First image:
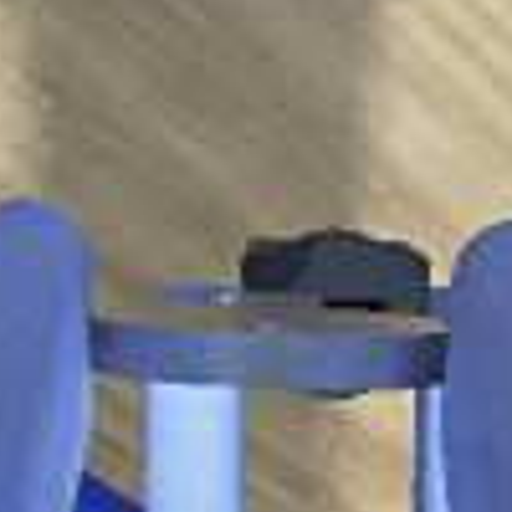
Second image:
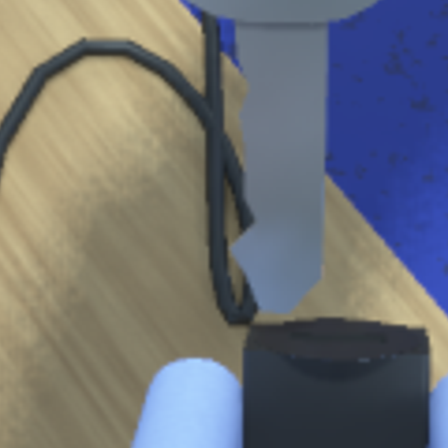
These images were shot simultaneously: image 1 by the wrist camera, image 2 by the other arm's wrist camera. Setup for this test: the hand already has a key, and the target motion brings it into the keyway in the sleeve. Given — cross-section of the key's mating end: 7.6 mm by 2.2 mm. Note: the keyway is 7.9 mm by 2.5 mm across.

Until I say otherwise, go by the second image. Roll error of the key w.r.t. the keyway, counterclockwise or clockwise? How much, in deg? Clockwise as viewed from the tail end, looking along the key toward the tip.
Clockwise, 2°

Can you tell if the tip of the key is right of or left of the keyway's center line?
Left

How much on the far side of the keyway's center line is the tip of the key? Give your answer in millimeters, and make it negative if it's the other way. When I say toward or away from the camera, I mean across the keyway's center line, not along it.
1

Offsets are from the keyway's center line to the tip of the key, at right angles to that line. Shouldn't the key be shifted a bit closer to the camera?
Yes

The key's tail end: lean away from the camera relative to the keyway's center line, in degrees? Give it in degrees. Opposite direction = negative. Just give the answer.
0
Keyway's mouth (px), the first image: (335, 314)
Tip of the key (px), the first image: (270, 305)
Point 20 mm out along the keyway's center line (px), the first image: (343, 335)
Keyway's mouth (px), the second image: (337, 338)
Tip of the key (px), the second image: (275, 309)
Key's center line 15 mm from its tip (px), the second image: (278, 128)
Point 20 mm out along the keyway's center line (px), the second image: (343, 94)
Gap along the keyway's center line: 2 mm
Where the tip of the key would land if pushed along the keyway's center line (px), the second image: (275, 334)
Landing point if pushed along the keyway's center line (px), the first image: (270, 303)
